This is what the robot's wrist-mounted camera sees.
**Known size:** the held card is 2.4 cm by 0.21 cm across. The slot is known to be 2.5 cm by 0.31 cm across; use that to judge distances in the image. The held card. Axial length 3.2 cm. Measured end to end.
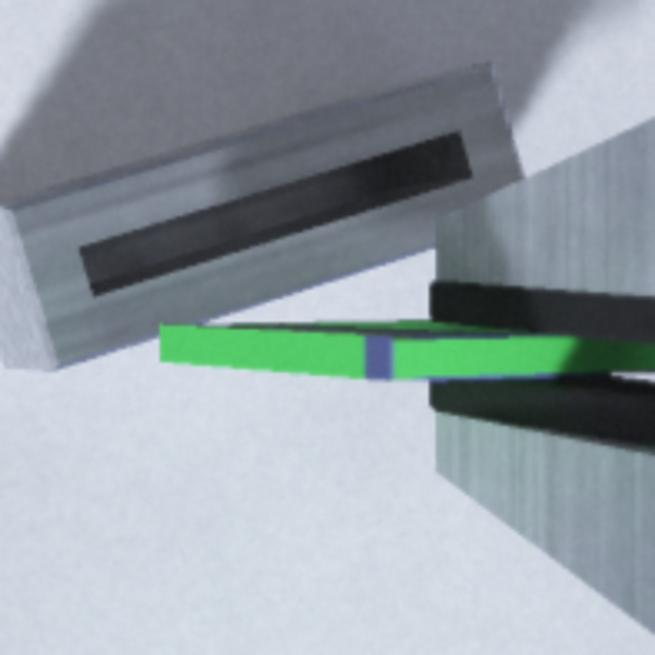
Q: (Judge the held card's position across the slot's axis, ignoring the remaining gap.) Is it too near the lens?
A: No

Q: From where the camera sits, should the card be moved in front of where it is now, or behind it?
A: in front

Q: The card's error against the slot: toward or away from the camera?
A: Away

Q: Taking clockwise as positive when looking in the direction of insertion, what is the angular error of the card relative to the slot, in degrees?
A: 16°

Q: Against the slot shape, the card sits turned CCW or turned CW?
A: CW

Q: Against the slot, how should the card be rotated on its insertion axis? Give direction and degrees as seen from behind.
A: Anticlockwise 16°

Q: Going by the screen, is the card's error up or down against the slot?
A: The error is down on the screen.

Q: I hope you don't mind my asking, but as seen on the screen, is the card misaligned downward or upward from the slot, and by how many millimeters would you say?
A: Downward, 7.7 mm

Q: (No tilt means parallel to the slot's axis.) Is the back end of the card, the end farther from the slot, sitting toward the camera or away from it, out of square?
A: Away from it
